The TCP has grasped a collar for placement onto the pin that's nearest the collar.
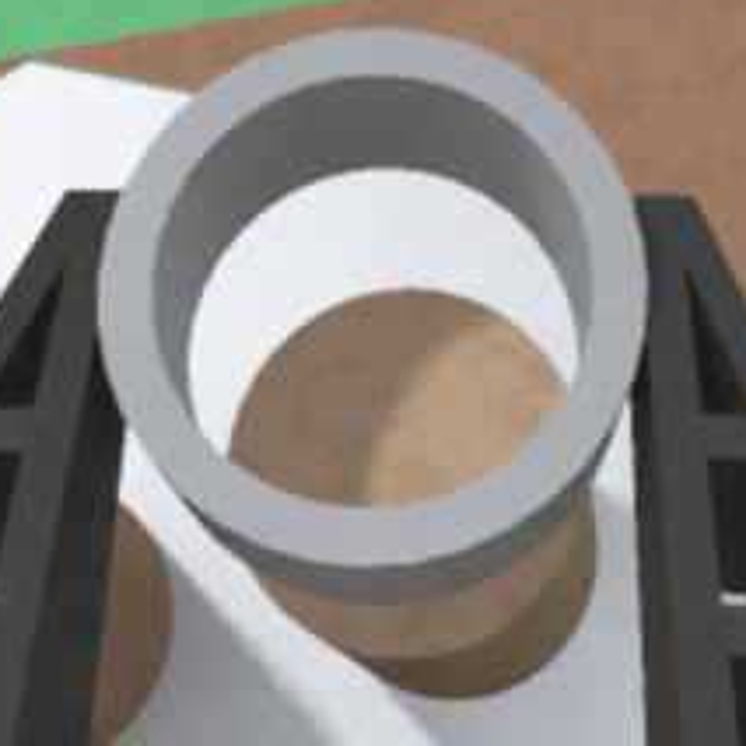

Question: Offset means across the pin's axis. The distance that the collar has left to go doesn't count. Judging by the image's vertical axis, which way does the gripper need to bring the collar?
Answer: Down
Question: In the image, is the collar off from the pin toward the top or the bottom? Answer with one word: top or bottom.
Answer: top
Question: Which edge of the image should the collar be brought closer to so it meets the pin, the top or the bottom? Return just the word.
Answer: bottom
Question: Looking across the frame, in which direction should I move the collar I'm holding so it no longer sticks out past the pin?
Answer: To the right.
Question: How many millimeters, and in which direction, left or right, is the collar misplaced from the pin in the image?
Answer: 1.0 mm, left
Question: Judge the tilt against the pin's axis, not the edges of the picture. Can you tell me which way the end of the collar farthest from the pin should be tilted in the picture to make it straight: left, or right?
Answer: Left
